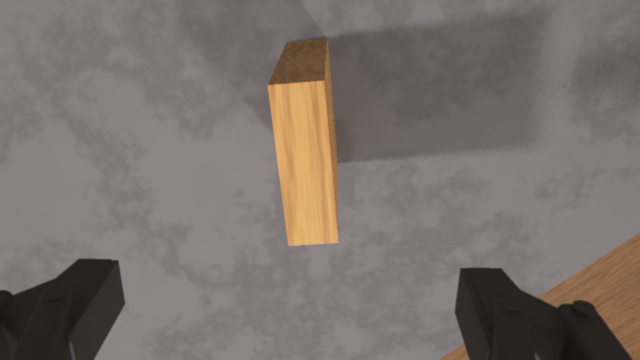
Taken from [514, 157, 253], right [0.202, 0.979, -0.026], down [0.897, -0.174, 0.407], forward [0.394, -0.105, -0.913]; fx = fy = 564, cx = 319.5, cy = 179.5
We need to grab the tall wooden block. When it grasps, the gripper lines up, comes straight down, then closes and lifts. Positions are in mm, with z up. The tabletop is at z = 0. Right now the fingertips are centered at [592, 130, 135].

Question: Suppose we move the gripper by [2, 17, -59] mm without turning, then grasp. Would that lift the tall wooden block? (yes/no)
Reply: no

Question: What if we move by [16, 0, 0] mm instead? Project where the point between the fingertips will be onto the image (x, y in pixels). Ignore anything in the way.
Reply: [302, 336]

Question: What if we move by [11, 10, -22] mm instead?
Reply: [335, 269]

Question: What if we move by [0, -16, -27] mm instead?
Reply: [243, 241]

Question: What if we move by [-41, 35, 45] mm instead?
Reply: [437, 193]
